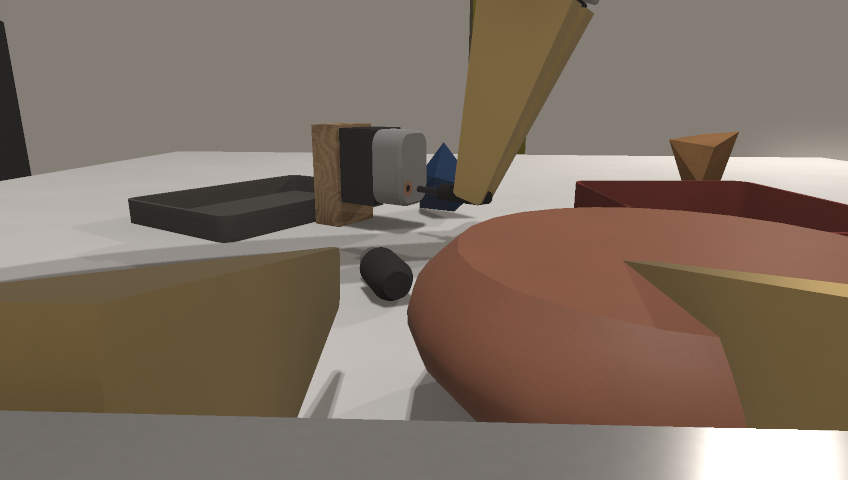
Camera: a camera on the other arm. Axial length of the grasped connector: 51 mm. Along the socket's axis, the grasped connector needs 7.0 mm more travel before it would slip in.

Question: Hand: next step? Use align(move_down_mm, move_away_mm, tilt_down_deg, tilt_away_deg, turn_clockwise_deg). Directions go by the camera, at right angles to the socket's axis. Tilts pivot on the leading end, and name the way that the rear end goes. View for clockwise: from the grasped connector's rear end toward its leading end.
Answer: align(0.3, -0.5, -1, 5, 0)
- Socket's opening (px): [408, 188]
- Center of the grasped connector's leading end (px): [418, 188]
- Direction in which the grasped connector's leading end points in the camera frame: [-0.79, -0.16, 0.59]
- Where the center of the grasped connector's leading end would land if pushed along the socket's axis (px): [408, 187]
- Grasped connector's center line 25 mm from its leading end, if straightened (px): [453, 192]
